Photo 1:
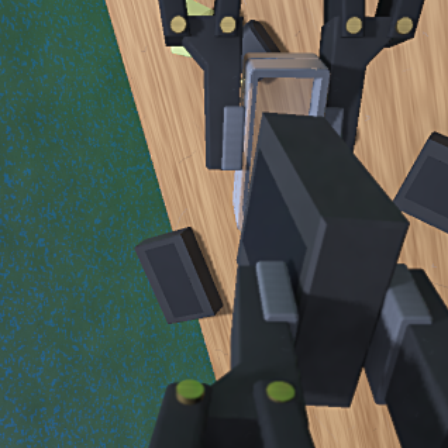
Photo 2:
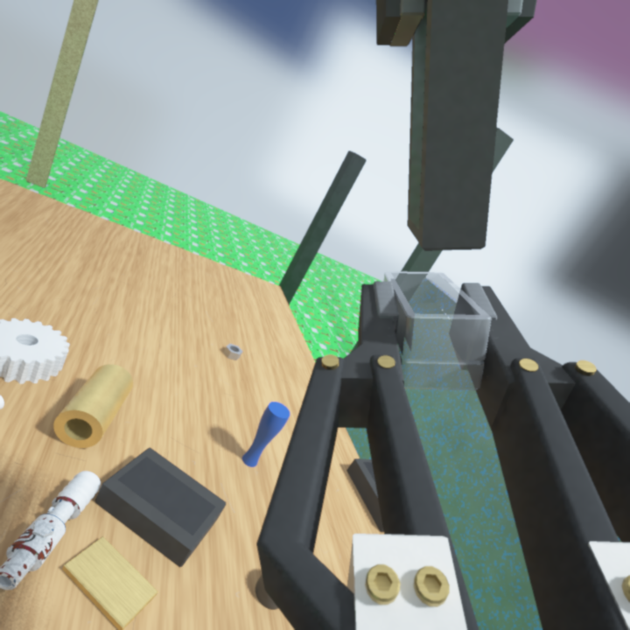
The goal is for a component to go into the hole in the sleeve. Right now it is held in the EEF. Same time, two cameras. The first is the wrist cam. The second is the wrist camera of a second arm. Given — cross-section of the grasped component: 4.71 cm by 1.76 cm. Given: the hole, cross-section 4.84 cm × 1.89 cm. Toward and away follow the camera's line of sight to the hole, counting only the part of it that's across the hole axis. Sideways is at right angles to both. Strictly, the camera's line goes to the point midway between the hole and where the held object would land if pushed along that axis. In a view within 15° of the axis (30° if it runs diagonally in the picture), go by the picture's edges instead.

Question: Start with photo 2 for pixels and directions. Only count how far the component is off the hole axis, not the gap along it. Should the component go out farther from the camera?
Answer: No
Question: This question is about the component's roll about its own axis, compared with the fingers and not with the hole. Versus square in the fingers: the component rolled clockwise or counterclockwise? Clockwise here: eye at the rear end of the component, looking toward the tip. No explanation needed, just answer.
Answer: clockwise
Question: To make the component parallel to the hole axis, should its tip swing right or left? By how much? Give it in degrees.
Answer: 3° left
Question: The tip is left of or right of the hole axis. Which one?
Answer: right
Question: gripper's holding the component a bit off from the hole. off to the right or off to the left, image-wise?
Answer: to the right
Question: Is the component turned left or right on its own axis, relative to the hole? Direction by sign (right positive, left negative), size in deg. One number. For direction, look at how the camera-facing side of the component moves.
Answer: -5
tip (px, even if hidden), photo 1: (276, 191)
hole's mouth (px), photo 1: (281, 156)
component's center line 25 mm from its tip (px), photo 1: (293, 227)
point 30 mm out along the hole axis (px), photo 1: (295, 192)
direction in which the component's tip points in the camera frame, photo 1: [-0.01, -0.55, 0.84]
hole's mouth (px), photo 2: (428, 290)
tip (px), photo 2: (439, 237)
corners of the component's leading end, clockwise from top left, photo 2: (409, 228), (450, 227), (480, 249), (425, 251)
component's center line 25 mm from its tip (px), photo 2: (444, 159)
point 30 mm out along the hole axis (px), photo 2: (438, 200)
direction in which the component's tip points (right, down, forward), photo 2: [0.05, 0.94, 0.33]
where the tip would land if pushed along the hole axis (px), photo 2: (434, 286)
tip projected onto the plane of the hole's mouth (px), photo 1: (270, 170)
